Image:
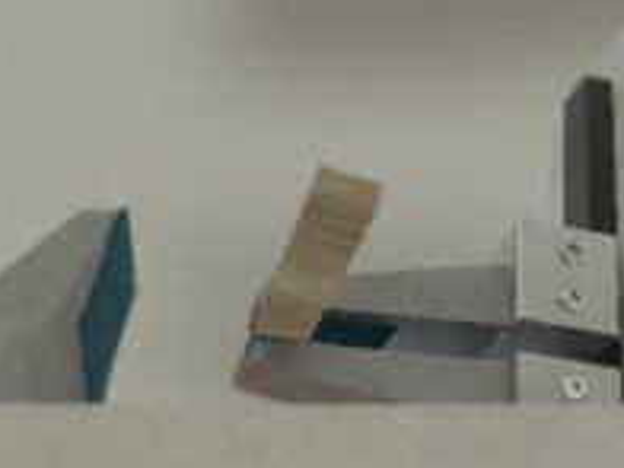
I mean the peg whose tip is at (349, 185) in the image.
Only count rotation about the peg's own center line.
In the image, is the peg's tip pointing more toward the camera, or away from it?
Toward
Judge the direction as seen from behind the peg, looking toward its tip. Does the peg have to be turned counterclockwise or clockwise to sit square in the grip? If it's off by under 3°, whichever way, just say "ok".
Clockwise
